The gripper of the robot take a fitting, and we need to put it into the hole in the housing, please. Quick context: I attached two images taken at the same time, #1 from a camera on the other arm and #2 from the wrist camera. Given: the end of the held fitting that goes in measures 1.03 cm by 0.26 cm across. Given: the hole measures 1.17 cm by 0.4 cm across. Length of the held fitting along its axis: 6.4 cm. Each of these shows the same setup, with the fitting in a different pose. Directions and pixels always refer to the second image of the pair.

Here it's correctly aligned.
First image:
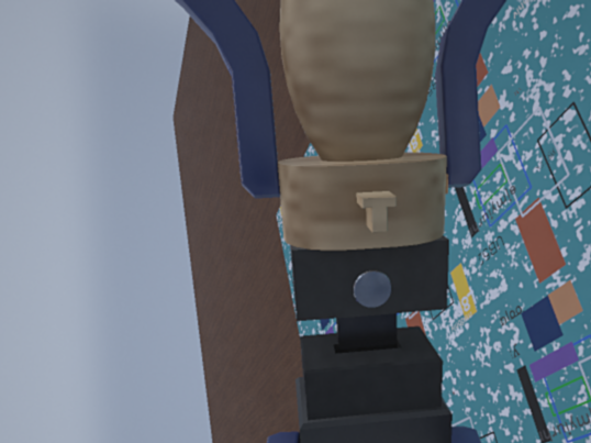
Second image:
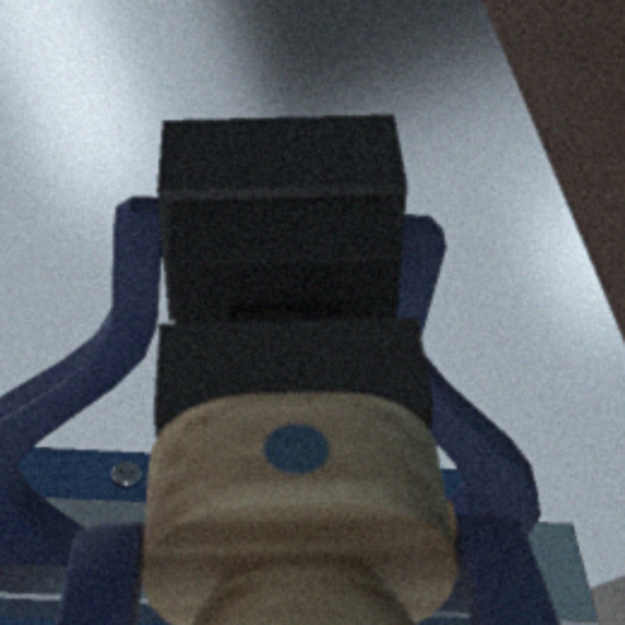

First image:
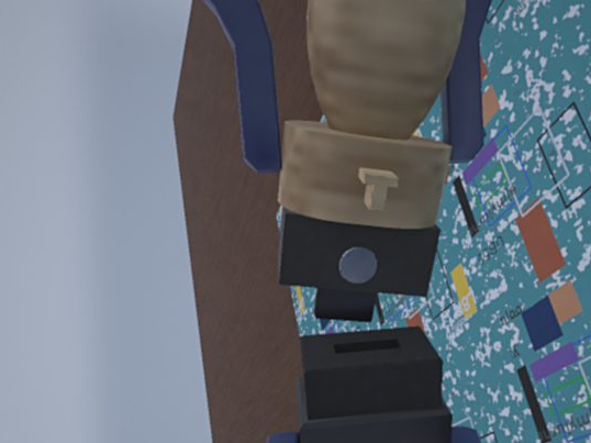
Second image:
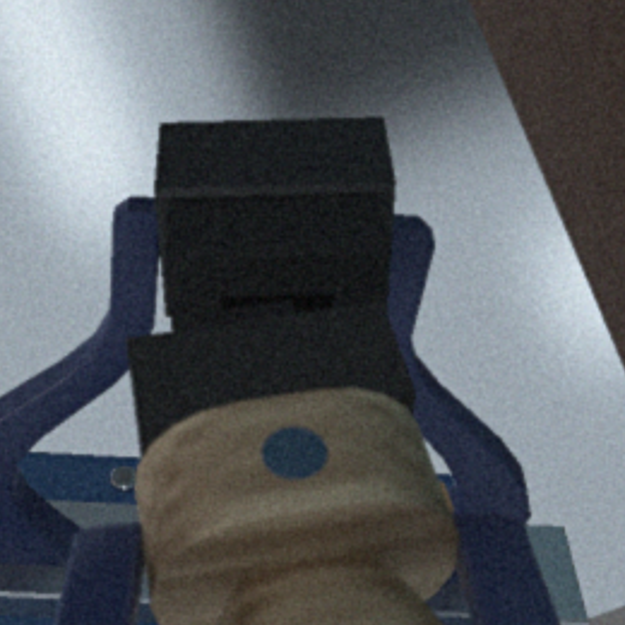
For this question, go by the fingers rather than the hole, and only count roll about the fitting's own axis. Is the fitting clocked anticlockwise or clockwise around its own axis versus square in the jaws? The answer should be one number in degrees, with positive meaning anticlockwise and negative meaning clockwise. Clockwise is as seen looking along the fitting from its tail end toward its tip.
-0.3

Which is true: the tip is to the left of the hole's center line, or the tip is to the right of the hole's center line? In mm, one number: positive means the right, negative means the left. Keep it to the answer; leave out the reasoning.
-3.8

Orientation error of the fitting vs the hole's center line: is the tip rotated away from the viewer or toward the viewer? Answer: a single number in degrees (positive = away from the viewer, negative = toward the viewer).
-4.1
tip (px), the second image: (241, 315)
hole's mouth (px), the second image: (278, 309)

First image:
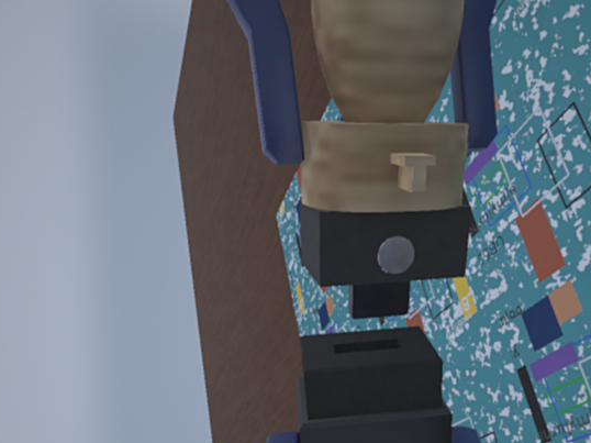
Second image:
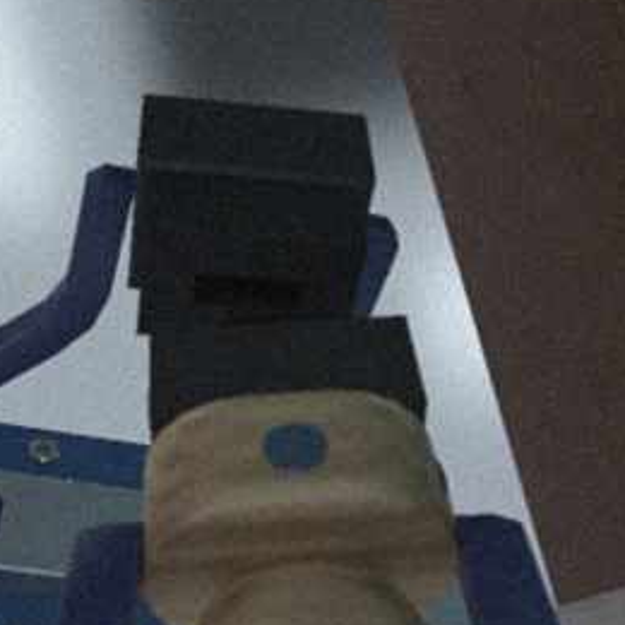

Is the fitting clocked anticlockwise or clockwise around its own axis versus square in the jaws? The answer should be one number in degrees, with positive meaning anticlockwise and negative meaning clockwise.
0.0

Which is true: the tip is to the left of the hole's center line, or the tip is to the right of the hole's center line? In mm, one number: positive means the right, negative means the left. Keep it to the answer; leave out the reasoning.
2.3

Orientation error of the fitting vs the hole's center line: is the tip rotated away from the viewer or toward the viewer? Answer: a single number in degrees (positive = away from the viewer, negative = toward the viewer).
-0.4
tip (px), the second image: (271, 324)
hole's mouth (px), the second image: (248, 292)

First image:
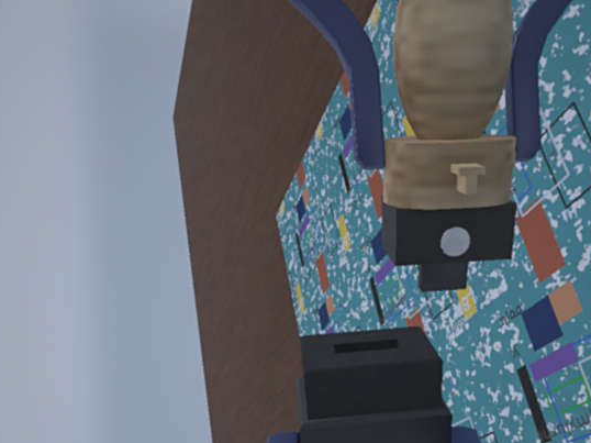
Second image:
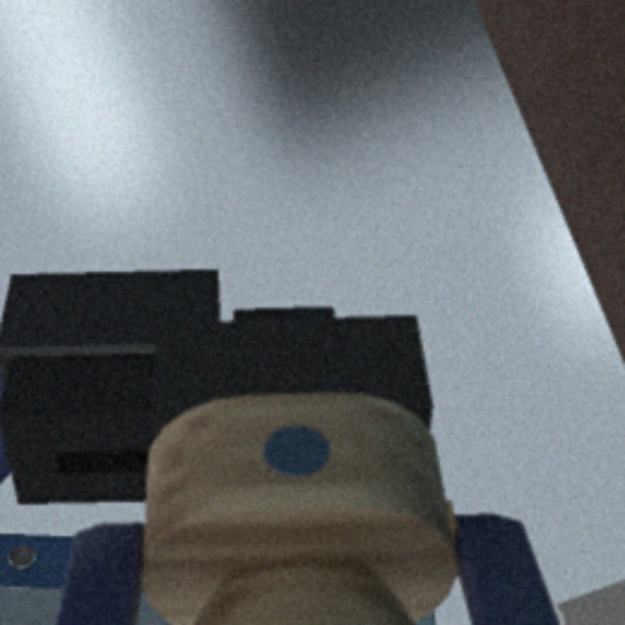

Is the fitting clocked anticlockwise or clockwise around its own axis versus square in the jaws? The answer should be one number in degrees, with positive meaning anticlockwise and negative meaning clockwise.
0.0

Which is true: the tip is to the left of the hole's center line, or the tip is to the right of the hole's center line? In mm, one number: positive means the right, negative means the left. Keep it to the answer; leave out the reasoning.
18.5

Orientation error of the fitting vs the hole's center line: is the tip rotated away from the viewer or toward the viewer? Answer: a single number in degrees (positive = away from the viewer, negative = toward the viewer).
-1.3
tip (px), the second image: (283, 316)
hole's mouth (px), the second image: (107, 462)
